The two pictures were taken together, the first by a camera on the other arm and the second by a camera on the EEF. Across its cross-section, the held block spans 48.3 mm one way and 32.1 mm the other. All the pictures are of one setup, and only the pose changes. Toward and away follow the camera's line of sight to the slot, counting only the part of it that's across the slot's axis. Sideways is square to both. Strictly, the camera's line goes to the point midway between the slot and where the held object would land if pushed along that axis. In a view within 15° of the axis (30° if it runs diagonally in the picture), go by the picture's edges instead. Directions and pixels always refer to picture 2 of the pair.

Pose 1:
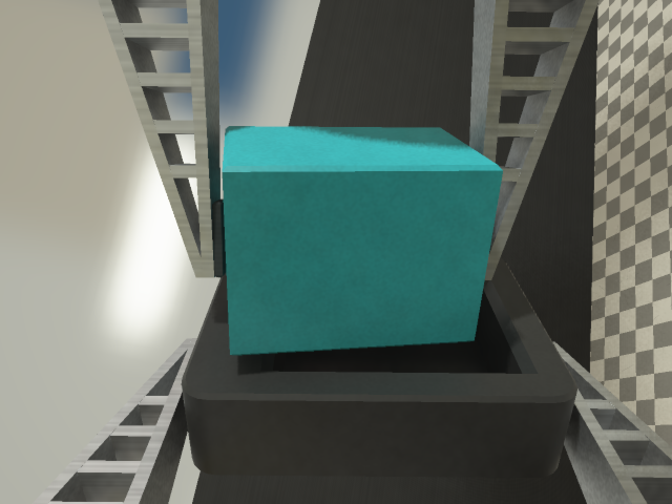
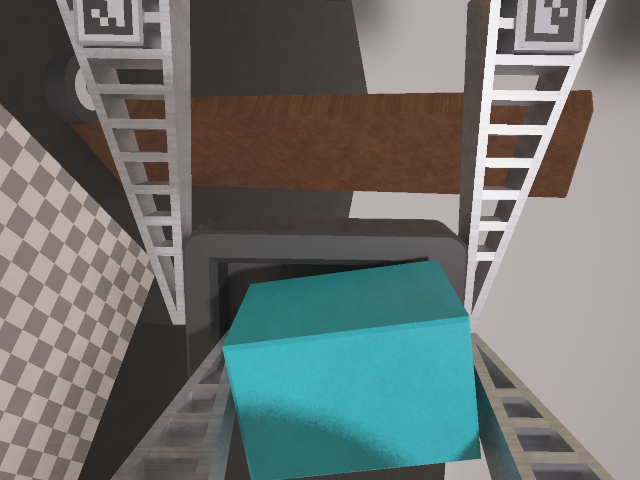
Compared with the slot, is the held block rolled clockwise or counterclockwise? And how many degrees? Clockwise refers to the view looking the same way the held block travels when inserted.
9 degrees counterclockwise
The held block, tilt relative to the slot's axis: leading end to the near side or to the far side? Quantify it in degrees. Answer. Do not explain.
2 degrees to the near side
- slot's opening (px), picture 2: [309, 325]
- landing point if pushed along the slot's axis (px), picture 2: [350, 323]
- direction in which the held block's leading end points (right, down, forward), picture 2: [0.03, -0.27, 0.96]

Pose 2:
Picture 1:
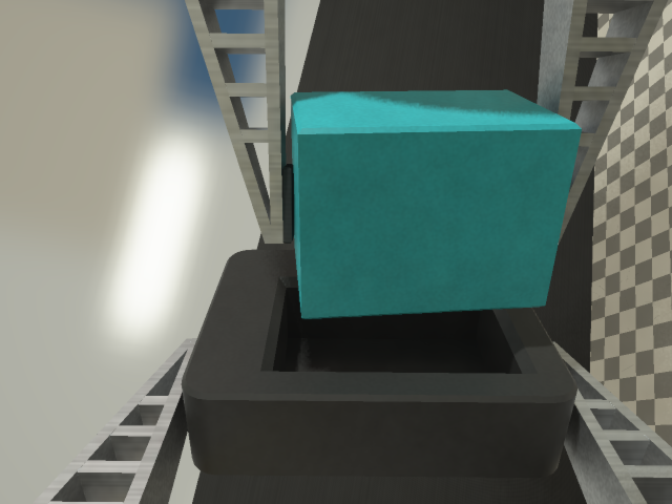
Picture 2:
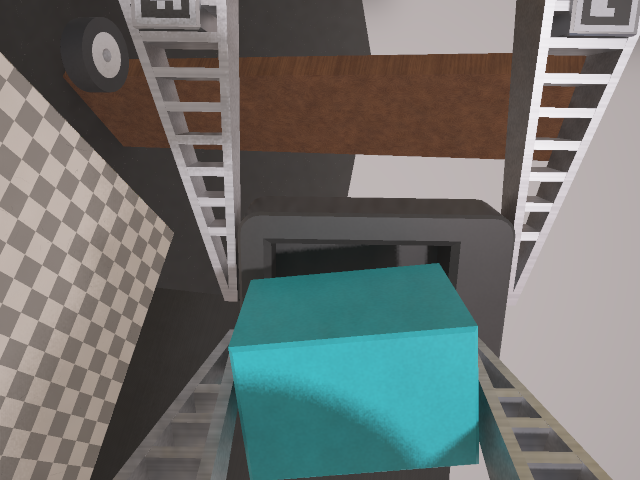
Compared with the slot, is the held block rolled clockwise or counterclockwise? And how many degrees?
6 degrees counterclockwise
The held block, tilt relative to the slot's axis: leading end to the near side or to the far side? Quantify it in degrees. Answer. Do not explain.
0 degrees
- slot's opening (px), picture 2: [359, 303]
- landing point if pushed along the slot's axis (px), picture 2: [347, 310]
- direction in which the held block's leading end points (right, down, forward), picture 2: [0.00, -0.30, 0.95]

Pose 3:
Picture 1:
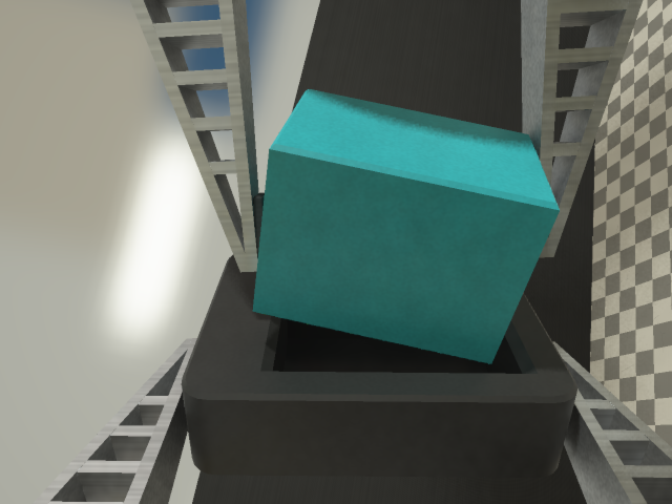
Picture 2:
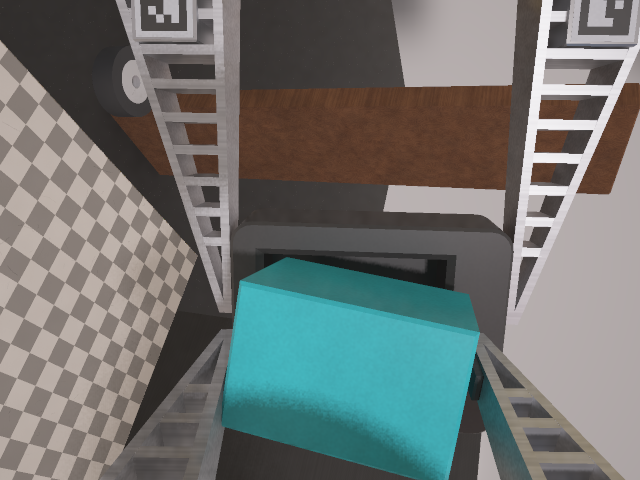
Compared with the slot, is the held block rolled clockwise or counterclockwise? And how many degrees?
7 degrees clockwise
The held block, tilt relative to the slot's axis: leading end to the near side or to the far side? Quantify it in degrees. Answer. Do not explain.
8 degrees to the far side
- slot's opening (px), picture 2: [352, 317]
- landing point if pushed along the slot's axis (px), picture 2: [364, 324]
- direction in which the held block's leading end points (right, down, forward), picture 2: [0.21, -0.11, 0.97]

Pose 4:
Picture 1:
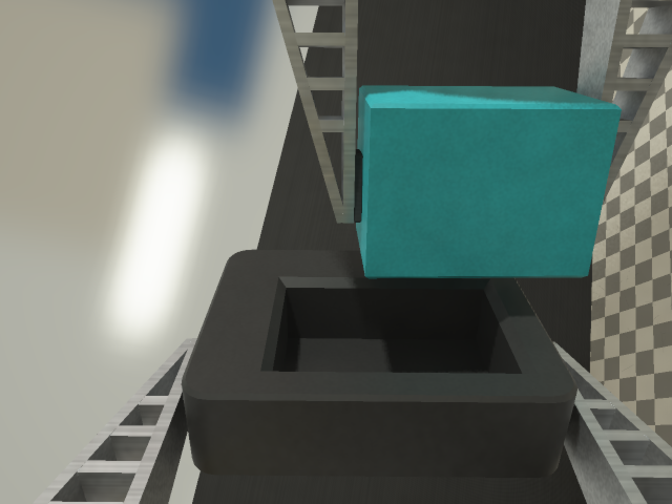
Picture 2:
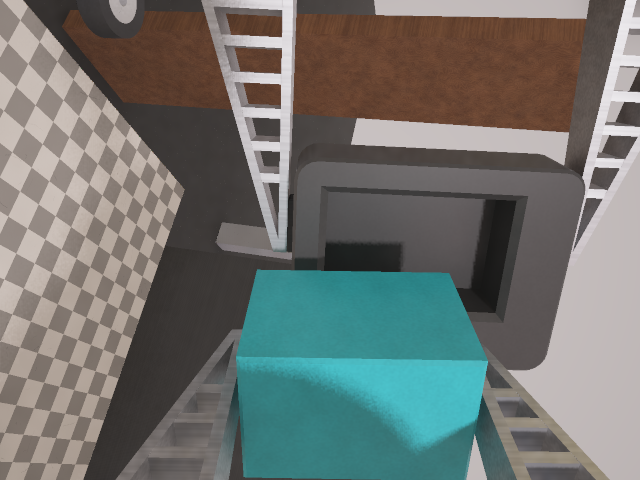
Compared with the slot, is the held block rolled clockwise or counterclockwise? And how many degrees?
2 degrees counterclockwise
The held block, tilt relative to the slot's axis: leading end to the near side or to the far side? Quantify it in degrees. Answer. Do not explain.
4 degrees to the near side
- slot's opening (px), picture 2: [416, 257]
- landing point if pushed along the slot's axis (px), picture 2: [348, 306]
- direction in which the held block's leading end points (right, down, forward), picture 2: [0.01, -0.42, 0.91]

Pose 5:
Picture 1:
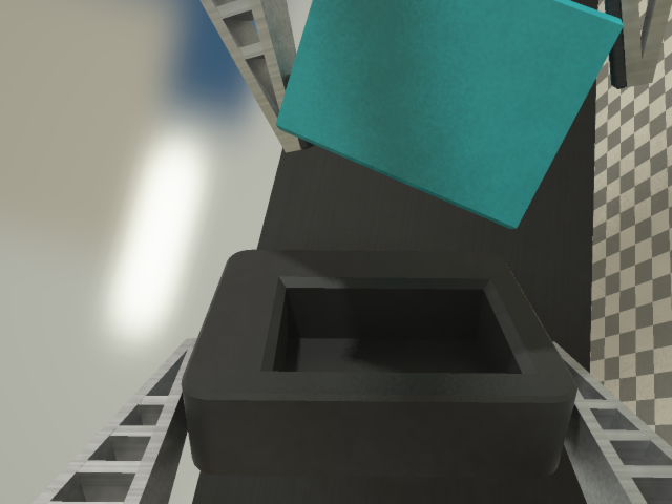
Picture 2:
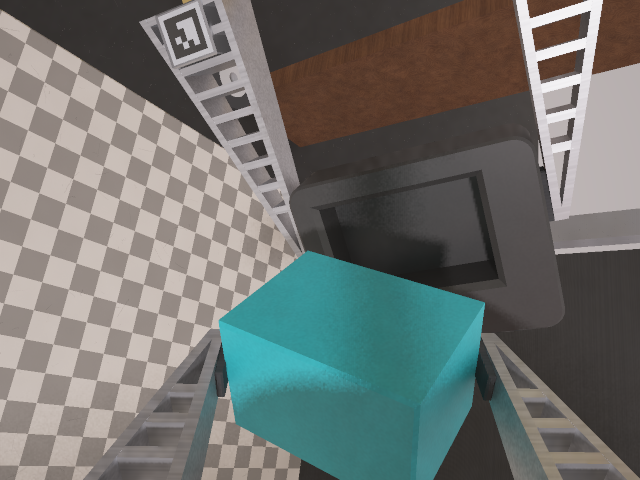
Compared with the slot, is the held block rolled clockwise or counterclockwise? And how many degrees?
18 degrees clockwise
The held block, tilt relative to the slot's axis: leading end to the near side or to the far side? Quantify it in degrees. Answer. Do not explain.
10 degrees to the near side
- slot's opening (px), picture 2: [405, 246]
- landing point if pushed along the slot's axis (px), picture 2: [405, 269]
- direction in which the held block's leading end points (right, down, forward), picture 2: [0.55, -0.42, 0.72]

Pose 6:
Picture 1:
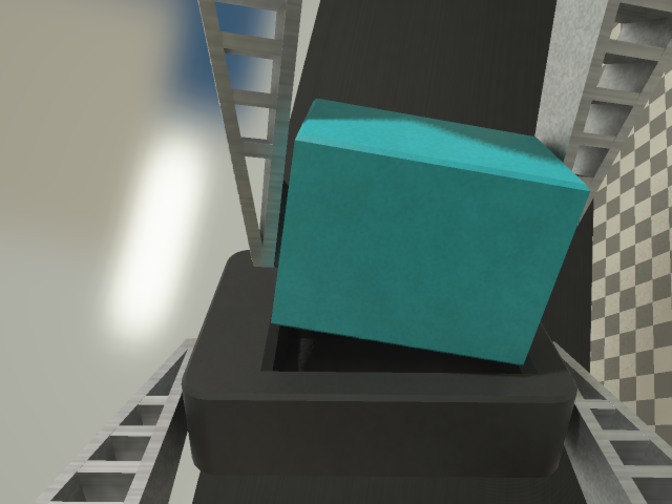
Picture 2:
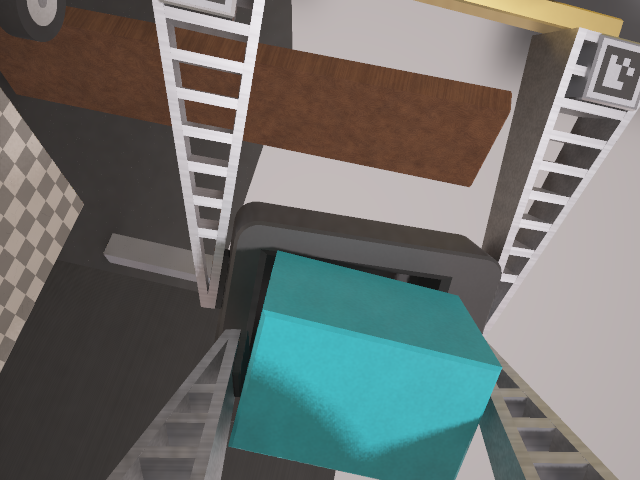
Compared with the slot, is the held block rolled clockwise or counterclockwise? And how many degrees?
3 degrees clockwise
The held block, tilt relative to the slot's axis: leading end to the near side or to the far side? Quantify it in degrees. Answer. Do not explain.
5 degrees to the far side
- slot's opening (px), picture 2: [345, 325]
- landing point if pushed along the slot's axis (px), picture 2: [347, 316]
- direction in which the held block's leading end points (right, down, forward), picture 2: [0.00, -0.30, 0.95]
